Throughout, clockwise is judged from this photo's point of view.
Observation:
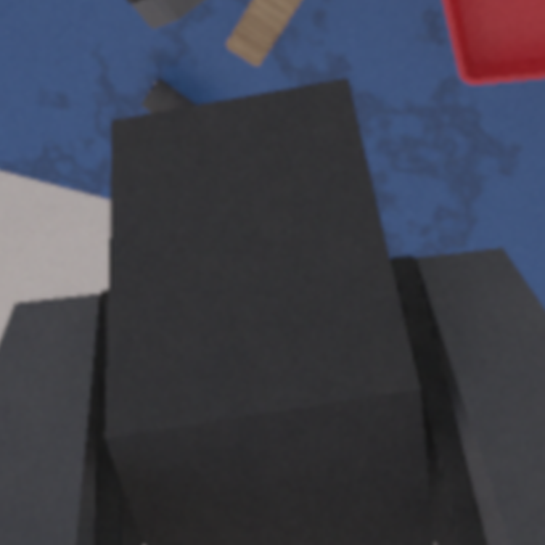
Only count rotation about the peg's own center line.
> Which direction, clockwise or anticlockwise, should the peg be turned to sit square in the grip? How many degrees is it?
clockwise, 4°

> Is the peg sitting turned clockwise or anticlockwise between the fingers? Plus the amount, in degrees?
anticlockwise, 4°
